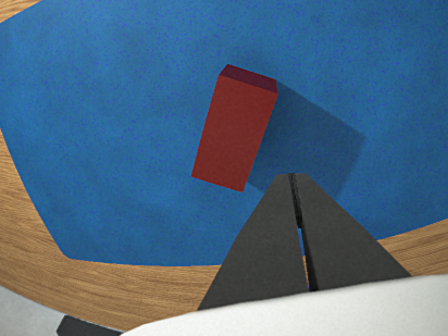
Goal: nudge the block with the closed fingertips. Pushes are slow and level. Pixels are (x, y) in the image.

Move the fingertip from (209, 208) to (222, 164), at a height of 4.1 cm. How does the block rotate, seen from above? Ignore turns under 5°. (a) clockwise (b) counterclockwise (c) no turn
c
